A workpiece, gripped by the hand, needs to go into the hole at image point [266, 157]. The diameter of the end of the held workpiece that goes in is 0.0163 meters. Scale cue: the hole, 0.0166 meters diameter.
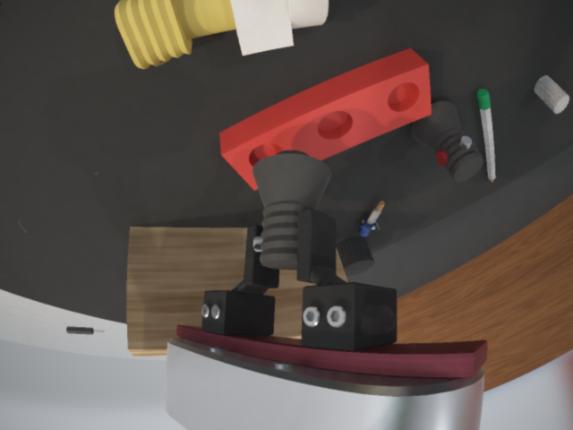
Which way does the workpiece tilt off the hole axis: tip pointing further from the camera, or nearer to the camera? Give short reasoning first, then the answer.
If it were straight, the workpiece would be seen about 48° from end-on
It's seen about 59° from end-on
Its tail end leans 59 - 48 = 11° further from the camera, so its tip points nearer to the camera
Final answer: Nearer
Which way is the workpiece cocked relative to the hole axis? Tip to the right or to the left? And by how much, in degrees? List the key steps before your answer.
Tip at (292, 160)
30 mm back along its center line: (289, 231)
If it were straight, that would be at (311, 221)
The difference has a component of 23.8 px to the left
At about 2.8 px/mm, that's 23.8 / 2.8 = 8.5 mm
Its tail end leans asin(8.5 / 30) = 16° that way, so its tip points to the right
Final answer: Right, 16°
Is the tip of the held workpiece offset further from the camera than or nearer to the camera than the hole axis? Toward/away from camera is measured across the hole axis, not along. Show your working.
Tip at (292, 160), hole at (266, 157)
Gap along the axis ≈ 14.1 mm
Pushed straight in, it lands at (284, 137)
Its miss has a component of 13.9 px nearer to the camera
Scale that way ≈ 1.59 px/mm
Offset = 13.9 / 1.59 = 8.7 mm
Final answer: Nearer
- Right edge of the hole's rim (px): (283, 152)
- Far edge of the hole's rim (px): (270, 168)
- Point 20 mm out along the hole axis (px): (274, 190)
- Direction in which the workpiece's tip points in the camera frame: [0.04, -0.94, 0.34]
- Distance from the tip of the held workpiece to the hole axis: 13.5 mm
